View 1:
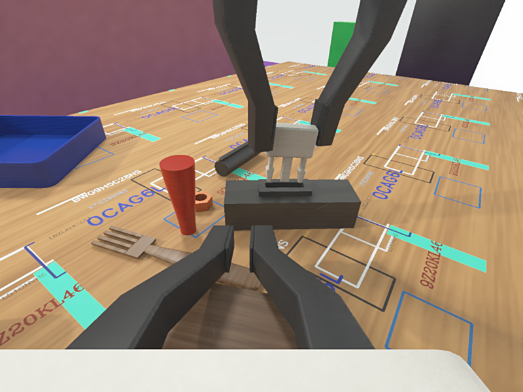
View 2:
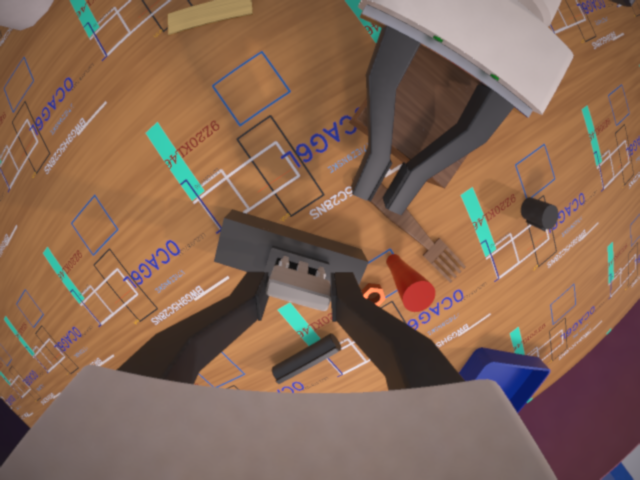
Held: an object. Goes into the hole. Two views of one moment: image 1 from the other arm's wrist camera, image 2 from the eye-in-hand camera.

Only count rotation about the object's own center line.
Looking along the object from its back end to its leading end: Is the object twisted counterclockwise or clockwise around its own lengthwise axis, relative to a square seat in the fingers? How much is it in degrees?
Clockwise, 18 degrees

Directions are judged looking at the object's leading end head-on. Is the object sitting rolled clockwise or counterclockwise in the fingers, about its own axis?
Counterclockwise

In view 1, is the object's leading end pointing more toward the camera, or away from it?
Away

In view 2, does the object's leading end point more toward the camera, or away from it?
Away
